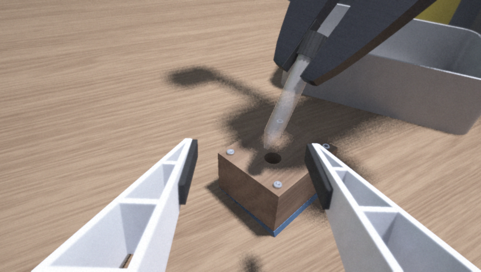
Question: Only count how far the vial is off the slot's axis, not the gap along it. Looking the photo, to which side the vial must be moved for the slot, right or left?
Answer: Right
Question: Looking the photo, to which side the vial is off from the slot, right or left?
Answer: Left
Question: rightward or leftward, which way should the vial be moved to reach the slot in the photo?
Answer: rightward
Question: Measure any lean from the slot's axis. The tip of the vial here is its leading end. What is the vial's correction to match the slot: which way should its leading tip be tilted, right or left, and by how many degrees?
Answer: Right, 19 degrees
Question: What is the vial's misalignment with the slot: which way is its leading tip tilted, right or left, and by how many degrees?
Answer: Left, 19 degrees
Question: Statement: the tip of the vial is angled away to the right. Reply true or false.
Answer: false
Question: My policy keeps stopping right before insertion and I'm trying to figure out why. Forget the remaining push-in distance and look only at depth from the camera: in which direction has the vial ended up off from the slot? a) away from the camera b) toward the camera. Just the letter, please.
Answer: b
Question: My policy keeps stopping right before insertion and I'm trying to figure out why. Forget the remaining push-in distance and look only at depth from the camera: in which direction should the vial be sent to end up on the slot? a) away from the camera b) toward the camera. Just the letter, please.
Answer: a
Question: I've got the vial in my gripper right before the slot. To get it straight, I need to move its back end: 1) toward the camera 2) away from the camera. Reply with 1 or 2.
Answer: 1
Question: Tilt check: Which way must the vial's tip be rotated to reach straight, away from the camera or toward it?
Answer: The tip must be rotated 29° away from the camera.
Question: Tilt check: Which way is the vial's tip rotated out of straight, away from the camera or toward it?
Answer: The tip is rotated 29° toward the camera.
